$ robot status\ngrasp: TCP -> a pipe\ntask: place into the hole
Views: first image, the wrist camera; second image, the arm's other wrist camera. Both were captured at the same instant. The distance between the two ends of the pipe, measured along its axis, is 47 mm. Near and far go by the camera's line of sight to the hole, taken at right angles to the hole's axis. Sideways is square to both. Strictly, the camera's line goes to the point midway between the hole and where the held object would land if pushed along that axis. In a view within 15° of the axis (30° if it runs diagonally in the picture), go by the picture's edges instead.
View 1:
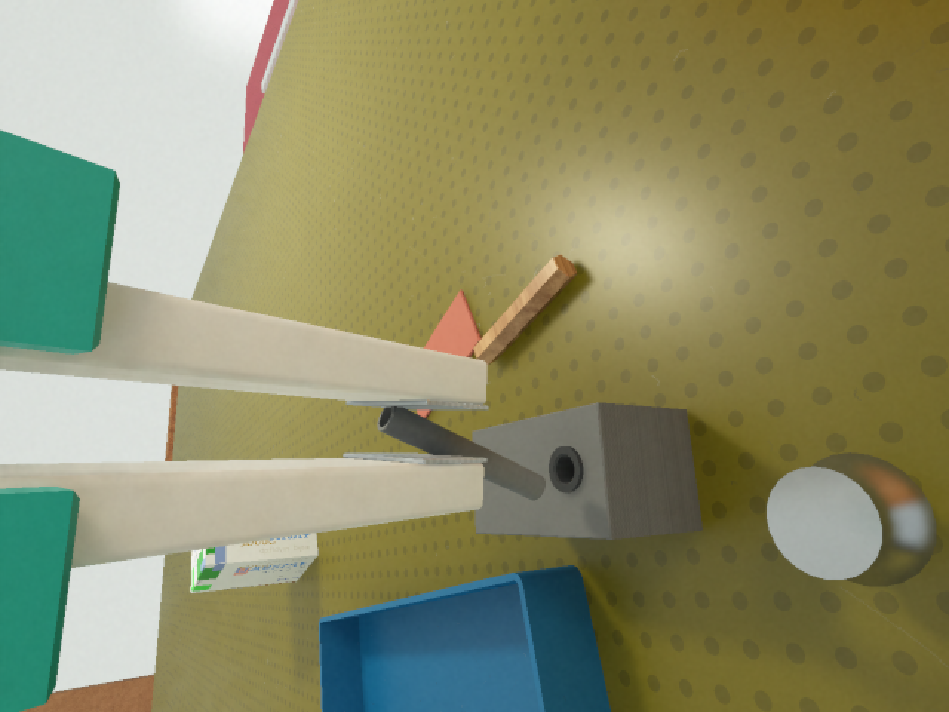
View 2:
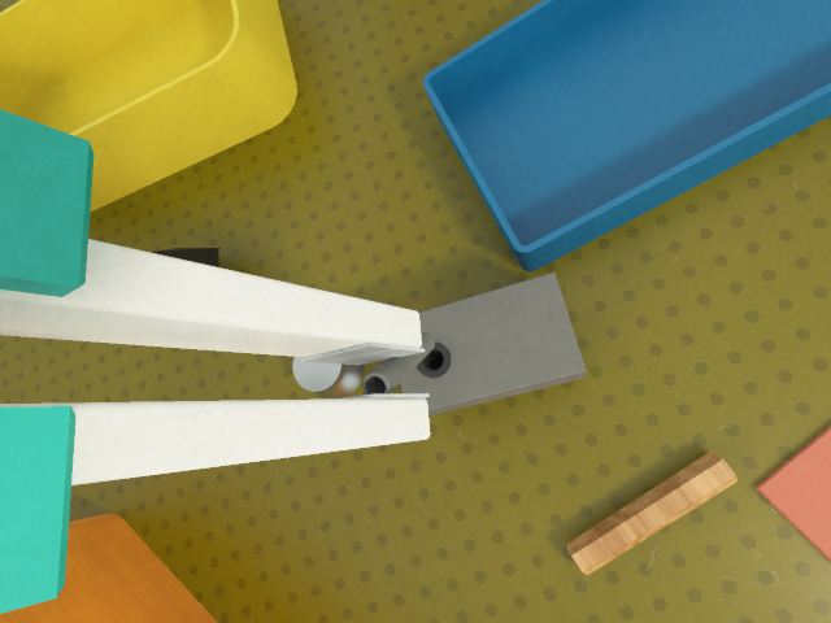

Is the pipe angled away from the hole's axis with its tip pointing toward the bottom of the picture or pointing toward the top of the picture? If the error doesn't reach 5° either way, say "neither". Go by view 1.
Down

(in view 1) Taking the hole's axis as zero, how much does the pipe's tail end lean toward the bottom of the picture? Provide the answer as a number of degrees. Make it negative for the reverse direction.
-20.3
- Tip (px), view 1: (536, 487)
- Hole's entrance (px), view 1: (563, 469)
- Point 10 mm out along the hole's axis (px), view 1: (534, 469)
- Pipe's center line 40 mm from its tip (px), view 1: (411, 428)
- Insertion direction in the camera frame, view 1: [0.84, 0.10, 0.54]
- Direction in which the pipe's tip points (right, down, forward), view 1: [0.76, 0.45, 0.47]
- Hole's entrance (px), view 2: (432, 359)
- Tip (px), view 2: (424, 342)
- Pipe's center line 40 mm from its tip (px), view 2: (385, 378)
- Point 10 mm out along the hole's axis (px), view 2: (424, 356)
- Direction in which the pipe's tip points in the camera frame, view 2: [0.26, -0.16, 0.95]
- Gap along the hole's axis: 9 mm
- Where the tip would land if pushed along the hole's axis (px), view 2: (432, 346)
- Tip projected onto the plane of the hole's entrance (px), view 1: (562, 486)
